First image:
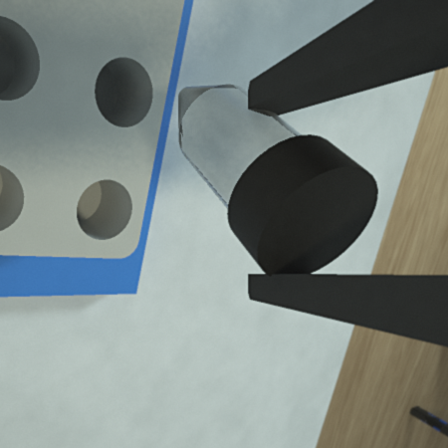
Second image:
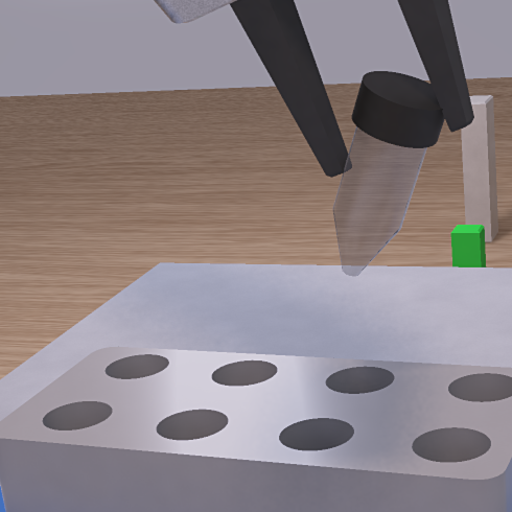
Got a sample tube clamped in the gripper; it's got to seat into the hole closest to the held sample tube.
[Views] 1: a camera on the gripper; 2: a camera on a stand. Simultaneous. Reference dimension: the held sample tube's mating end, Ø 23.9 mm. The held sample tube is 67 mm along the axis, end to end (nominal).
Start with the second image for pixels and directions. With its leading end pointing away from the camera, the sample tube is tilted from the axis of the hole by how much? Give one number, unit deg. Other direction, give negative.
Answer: 12
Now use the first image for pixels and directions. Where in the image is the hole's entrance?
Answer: (124, 93)
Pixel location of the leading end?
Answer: (186, 96)
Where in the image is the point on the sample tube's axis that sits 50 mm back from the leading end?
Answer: (274, 183)
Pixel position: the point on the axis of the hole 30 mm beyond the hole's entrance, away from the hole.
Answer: (168, 95)
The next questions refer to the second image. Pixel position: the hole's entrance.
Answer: (359, 379)
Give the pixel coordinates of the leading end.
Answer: (350, 271)
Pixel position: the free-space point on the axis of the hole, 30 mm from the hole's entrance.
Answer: (353, 300)
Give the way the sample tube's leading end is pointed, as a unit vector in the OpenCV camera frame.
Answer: [-0.24, 0.82, 0.52]
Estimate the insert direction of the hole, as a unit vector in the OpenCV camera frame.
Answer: [0.10, 0.93, 0.36]
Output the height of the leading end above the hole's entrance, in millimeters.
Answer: 40.4 mm
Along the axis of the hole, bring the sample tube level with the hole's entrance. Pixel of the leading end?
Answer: (359, 379)
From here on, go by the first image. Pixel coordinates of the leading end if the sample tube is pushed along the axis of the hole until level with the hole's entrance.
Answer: (124, 93)
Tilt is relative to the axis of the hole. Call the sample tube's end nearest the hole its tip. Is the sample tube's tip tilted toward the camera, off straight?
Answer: No.
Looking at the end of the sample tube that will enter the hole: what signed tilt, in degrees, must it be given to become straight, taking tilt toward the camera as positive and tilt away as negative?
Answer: 8°
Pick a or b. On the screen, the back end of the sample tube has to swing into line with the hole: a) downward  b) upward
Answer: b
